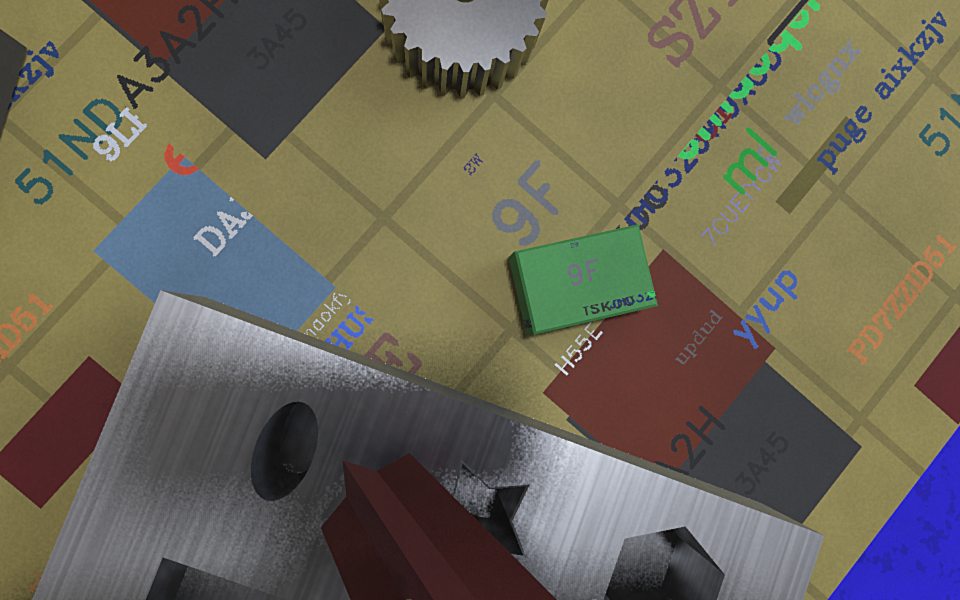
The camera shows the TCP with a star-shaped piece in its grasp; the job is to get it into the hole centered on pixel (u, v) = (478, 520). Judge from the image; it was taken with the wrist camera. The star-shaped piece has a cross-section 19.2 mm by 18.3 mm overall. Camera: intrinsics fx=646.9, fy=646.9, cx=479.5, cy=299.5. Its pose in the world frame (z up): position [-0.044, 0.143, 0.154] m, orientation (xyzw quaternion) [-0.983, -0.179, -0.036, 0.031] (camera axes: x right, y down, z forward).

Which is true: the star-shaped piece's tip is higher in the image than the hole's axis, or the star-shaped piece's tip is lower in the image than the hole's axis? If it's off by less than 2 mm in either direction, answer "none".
Higher
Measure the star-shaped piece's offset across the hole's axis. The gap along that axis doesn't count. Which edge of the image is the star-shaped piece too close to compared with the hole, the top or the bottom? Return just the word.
top
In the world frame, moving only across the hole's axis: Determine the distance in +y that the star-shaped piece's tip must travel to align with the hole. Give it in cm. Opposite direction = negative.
0.0
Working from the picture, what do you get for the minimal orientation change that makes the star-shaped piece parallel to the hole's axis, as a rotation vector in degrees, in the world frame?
[0, -19, 0]
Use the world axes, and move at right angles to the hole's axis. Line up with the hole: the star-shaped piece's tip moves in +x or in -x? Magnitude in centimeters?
+x, 2.0 cm
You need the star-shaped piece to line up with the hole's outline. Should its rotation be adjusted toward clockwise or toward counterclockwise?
It should be adjusted toward clockwise.
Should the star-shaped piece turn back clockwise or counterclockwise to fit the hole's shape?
clockwise
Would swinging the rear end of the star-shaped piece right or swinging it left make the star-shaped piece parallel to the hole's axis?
Left
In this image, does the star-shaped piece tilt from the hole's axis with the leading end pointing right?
No
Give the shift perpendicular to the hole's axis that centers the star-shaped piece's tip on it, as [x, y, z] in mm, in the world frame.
[20.2, -0.1, 0.0]
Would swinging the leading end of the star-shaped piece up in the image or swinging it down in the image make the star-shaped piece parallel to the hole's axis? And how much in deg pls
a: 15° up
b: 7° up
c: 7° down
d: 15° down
c
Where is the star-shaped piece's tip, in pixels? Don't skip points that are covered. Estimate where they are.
[376, 502]
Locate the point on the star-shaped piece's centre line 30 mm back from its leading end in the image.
[431, 582]
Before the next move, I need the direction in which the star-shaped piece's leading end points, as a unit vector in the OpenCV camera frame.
[-0.39, -0.07, 0.92]
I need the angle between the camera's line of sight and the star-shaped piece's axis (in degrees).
25°
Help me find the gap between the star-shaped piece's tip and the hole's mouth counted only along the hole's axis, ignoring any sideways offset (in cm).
1.2 cm
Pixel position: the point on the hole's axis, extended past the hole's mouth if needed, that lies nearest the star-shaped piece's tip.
[483, 541]
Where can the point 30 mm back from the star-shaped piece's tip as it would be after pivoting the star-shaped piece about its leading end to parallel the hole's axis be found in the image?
[358, 563]
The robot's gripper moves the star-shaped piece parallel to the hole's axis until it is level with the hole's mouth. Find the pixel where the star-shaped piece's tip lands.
[381, 485]
